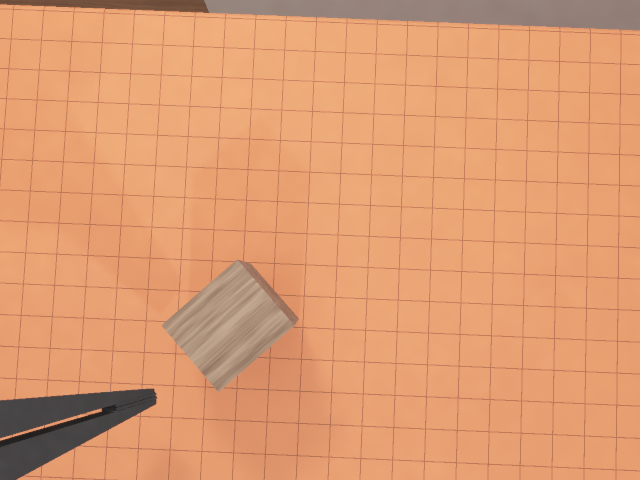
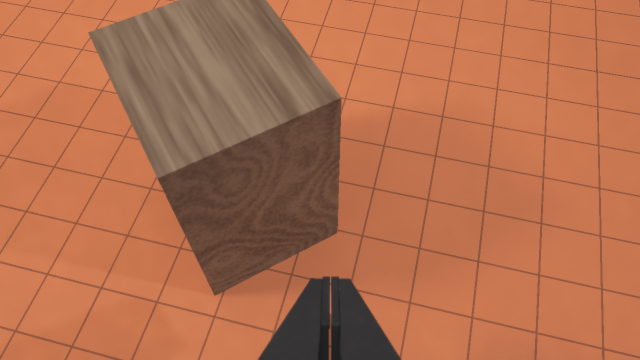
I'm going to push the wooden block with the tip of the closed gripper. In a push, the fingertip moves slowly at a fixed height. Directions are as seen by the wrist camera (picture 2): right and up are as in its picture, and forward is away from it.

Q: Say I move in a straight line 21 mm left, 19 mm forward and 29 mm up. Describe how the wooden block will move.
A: It slides along with almost no turn.

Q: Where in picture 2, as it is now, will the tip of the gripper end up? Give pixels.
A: (249, 182)
